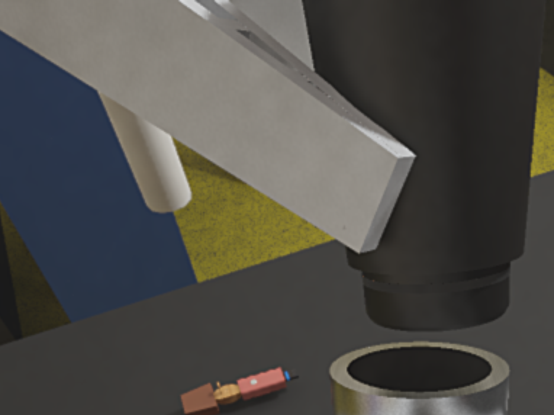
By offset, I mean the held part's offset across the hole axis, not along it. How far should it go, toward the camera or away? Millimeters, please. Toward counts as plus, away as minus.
+4.8 mm

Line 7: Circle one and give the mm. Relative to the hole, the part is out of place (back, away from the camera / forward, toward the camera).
Back, away from the camera, 4.8 mm

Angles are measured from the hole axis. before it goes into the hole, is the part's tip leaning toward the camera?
no

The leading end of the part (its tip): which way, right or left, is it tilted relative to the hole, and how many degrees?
Right, 3°

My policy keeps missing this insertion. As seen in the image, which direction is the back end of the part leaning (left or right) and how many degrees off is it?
Left, 3 degrees

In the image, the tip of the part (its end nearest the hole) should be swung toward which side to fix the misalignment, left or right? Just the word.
left

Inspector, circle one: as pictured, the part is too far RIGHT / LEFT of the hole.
Right

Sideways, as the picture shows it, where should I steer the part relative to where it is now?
Further left
